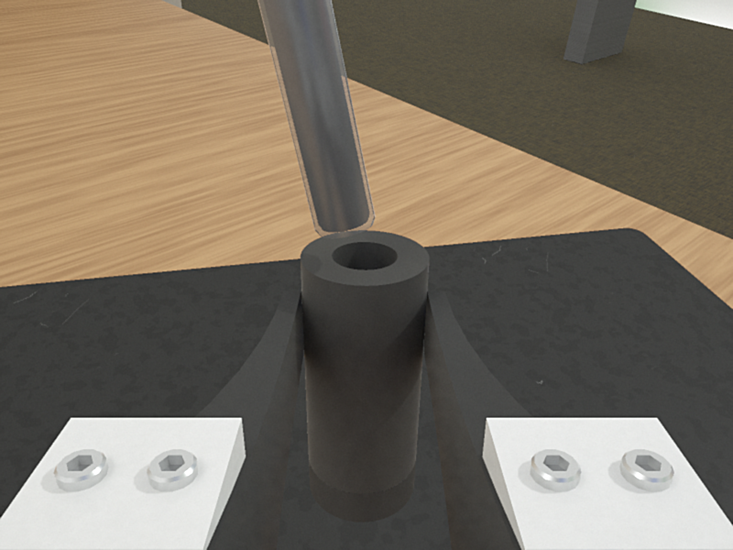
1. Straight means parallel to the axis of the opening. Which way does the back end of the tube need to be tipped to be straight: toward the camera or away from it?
The back end needs to be tipped toward the camera.

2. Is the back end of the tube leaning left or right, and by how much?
Left, 12°

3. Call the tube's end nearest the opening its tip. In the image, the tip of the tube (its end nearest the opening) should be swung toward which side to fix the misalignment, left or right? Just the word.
left

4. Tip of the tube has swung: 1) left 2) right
2

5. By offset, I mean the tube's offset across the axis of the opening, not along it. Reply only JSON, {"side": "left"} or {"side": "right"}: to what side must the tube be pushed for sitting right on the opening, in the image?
{"side": "right"}

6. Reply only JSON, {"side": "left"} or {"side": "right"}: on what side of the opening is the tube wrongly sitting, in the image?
{"side": "left"}

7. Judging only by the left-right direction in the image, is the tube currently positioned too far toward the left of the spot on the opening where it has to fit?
Yes

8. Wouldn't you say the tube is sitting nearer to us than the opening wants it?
Yes

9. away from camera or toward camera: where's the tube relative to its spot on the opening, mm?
toward camera, 3.5 mm
